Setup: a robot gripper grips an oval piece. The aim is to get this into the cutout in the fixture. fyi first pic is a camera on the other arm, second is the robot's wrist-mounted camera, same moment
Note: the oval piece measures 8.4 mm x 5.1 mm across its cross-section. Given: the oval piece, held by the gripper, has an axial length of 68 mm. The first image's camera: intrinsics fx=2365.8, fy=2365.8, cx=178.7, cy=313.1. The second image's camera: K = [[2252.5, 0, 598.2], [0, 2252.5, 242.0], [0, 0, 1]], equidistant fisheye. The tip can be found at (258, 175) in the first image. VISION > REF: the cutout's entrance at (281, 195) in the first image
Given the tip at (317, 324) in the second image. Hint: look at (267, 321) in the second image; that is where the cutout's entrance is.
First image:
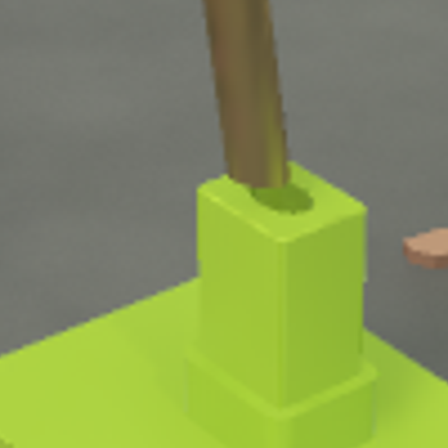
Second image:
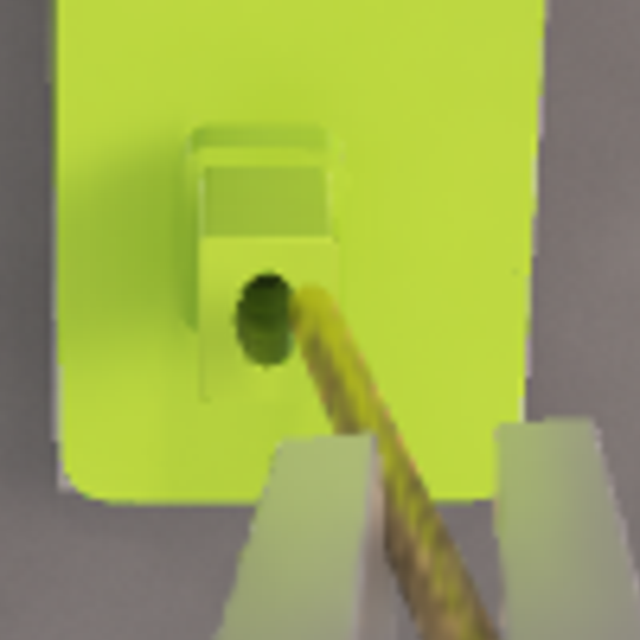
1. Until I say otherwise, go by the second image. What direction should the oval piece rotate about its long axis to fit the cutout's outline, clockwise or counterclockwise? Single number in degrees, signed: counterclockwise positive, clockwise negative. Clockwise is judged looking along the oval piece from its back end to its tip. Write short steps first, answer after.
Across its tip, its midline runs from (292, 333) to (342, 314)
Matched to the cutout, that would run from (291, 325) to (344, 323)
So it's rolled about 20° counterclockwise
So: -20

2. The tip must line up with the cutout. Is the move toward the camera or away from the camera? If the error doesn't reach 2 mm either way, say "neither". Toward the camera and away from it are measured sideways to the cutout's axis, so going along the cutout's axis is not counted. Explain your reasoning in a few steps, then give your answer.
The second image: tip at (317, 324), cutout at (267, 321)
The first image: tip at (258, 175), cutout at (281, 195)
Let g be the gap along the axis, d the offset away from the second image's camera, and s the offset to the right in the second image
s ≈ 4.7 mm
In the second image it looks 0.5 mm out along the axis: 0.35 g + 0.94 d - 0.03 s = 0.5
In the first image it looks 2.3 mm out along the axis: 0.87 g + 0.35 d - 0.34 s = 2.3
Solving: g = 4.9 mm, d = -1.2 mm
So: neither

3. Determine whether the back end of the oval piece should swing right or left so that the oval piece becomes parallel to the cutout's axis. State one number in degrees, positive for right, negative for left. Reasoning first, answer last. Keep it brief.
Tip at (317, 324)
50 mm back along its center line: (430, 574)
If it were straight, that would be at (345, 562)
The difference has a component of 83.7 px right
At about 13.65 px/mm, that's 83.7 / 13.65 = 6.1 mm
Its back end leans asin(6.1 / 50) = 7° that way, so its tip points left
So: -7

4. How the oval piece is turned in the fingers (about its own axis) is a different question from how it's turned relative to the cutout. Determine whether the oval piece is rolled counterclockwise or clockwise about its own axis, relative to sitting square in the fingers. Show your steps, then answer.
Across its tip, its midline runs from (292, 333) to (342, 314)
Square in the fingers, that would run from (291, 328) to (344, 320)
So it's rolled about 13° counterclockwise
So: counterclockwise

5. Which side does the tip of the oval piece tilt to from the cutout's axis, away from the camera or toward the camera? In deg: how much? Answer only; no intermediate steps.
toward, 2°

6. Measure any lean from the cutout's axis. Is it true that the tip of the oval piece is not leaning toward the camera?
No
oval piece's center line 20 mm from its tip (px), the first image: (239, 25)
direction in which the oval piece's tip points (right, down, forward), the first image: [0.13, 0.81, 0.58]
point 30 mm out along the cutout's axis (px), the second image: (274, 445)
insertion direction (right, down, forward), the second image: [-0.16, -0.31, 0.94]
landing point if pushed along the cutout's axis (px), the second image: (315, 306)
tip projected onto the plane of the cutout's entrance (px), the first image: (258, 212)

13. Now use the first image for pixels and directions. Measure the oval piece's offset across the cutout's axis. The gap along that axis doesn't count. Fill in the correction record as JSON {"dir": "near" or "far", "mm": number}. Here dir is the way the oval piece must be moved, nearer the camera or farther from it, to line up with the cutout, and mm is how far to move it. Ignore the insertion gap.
{"dir": "far", "mm": 4.1}

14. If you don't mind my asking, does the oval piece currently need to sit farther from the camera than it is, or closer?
farther

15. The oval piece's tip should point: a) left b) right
a

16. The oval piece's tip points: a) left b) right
b
